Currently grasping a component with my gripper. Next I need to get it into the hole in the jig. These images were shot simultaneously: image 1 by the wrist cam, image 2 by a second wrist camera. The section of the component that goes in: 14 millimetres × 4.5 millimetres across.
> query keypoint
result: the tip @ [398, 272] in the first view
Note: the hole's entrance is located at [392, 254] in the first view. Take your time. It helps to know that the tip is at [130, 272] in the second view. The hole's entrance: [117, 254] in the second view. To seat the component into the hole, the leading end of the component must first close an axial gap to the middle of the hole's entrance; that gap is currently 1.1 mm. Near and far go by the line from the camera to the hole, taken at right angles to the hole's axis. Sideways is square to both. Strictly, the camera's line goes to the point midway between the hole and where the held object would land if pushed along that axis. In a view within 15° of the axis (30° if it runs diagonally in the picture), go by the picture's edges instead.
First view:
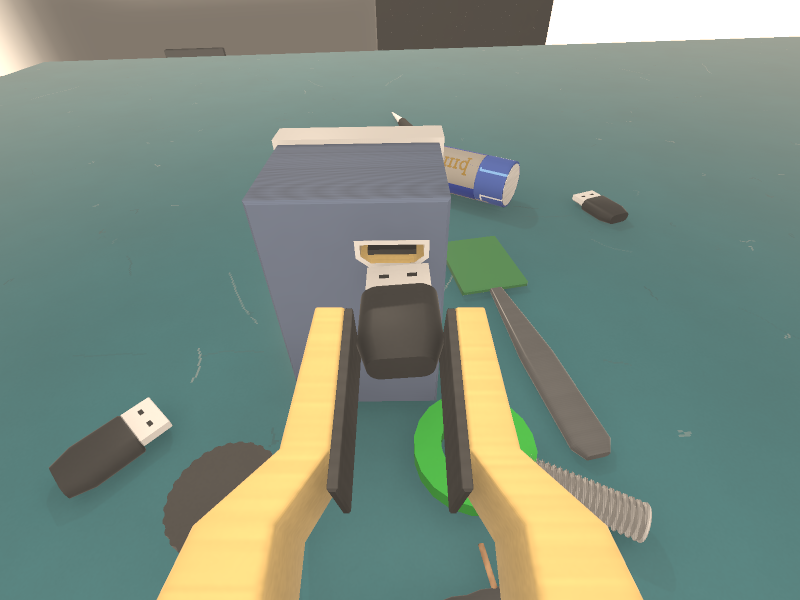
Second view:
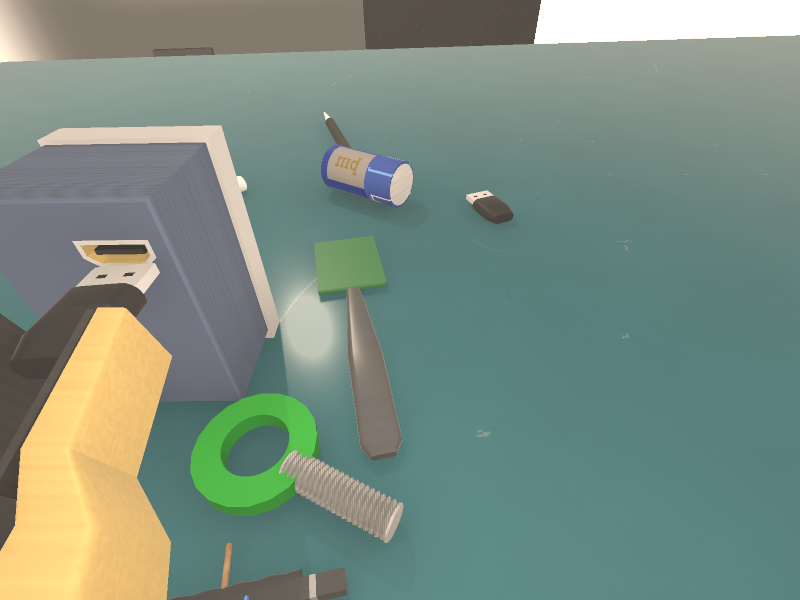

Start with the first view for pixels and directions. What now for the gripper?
Turn the component 4° clockwise, as seen from its back end. Shift the component 1.5 mm left and 4.4 mm towards the camera. Then push it straight in.
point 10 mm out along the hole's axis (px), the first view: [391, 281]
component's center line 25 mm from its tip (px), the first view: [400, 351]
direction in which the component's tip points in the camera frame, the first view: [-0.02, -0.63, 0.77]
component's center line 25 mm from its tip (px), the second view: [61, 351]
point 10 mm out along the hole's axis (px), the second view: [92, 281]
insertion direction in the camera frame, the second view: [0.00, -0.66, 0.75]
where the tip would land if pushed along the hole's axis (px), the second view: [132, 269]
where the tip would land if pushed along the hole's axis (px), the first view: [398, 269]

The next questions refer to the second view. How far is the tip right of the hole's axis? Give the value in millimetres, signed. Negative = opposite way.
4.3

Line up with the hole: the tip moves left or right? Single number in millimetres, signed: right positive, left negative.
-4.3
